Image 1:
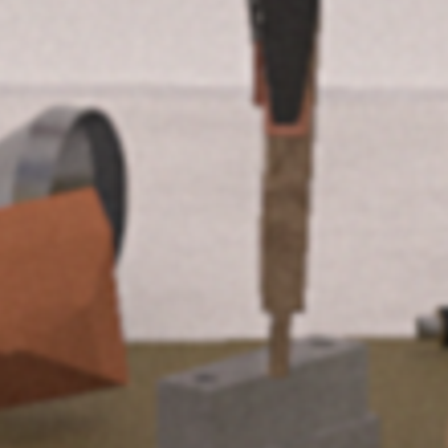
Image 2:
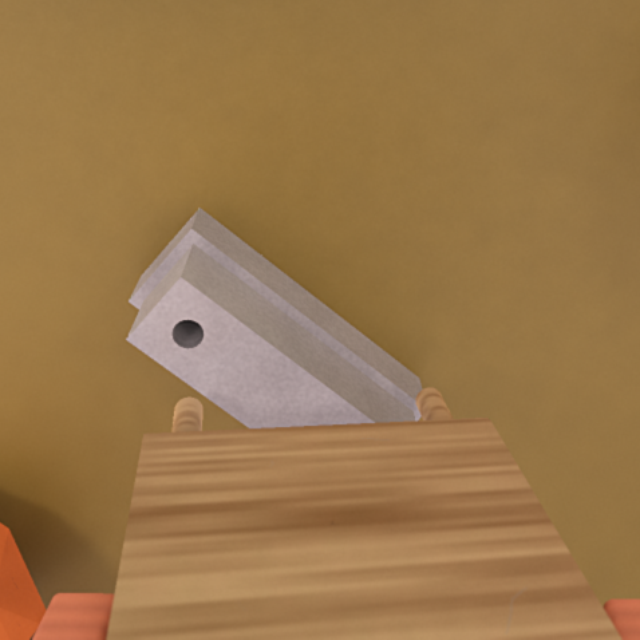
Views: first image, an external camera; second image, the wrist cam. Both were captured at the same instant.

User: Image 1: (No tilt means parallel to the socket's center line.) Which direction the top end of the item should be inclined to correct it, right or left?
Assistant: It should be inclined to the left.

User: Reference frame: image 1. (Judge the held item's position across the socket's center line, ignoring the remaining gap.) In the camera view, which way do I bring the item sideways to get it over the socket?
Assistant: To the left

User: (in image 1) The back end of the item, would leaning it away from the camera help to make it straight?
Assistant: Yes

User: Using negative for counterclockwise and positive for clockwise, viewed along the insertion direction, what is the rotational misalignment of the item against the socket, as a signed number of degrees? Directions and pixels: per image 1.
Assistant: -39°

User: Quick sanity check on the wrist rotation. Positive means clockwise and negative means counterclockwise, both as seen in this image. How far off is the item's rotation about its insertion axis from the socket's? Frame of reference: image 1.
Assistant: -39°

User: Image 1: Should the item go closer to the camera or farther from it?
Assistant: Farther

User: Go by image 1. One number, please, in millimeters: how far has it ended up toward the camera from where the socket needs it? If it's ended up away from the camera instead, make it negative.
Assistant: +5.2 mm

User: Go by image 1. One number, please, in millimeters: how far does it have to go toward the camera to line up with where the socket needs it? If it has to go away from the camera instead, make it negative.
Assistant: -5.2 mm
